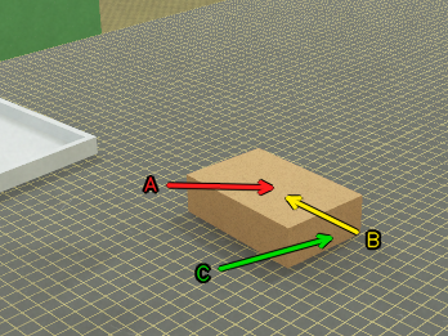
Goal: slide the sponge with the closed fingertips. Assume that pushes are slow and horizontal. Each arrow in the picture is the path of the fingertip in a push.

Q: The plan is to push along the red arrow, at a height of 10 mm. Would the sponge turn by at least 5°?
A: Yes
